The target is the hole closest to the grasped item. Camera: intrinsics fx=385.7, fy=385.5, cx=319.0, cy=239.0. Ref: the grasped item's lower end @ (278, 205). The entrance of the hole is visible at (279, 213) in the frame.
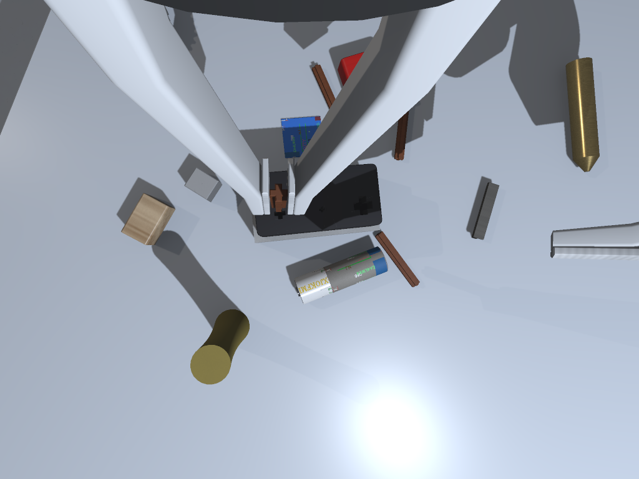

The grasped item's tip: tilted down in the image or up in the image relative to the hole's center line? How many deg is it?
0°
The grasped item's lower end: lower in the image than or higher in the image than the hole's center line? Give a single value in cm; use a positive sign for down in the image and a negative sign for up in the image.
-0.06
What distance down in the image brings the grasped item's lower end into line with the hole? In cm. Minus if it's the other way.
0.06
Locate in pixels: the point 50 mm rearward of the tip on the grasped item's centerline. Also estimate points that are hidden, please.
(278, 193)
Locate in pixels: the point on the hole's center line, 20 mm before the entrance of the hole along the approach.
(280, 210)
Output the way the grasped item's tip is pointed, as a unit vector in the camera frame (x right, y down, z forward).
[-0.10, 0.01, 0.99]
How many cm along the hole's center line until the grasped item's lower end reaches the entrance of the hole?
Can't tell exactly when looking along the axis: probably 3.50 to 6.10 cm. A look from the side would help.
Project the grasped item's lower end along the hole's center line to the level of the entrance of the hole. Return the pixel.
(278, 212)
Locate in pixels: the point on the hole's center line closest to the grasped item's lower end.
(280, 206)
